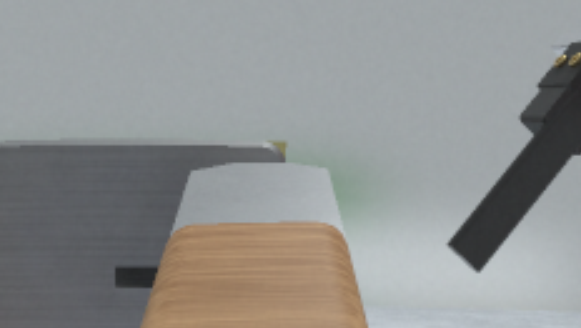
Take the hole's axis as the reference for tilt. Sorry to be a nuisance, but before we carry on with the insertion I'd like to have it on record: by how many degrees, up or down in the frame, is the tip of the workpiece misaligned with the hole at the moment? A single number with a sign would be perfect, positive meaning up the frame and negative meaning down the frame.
+11°
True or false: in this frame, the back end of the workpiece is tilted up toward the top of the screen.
False
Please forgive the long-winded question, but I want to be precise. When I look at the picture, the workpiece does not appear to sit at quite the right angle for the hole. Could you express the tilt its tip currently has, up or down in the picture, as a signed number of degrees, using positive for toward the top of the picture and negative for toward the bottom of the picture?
+11°
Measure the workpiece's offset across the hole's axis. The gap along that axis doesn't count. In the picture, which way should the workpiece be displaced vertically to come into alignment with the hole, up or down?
Down
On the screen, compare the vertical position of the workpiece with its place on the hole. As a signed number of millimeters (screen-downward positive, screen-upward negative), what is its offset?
-22.6 mm
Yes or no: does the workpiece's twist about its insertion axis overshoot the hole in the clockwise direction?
No
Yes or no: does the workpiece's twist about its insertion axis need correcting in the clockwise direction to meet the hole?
Yes
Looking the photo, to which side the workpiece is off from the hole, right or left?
Right
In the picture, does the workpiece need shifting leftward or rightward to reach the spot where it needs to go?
It needs shifting leftward.
